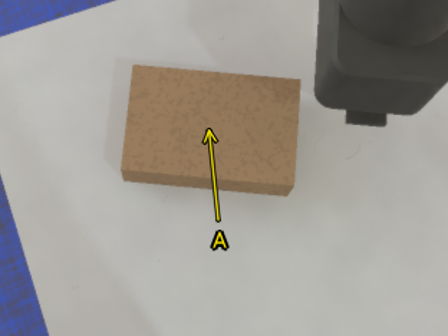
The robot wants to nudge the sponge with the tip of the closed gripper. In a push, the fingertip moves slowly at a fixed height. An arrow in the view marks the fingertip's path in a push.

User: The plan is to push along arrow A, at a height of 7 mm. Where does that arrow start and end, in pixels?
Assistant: From [218, 220] to [209, 130]

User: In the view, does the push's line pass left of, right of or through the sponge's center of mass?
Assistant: Through it

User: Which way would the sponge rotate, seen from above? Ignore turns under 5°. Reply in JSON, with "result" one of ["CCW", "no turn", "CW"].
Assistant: {"result": "no turn"}
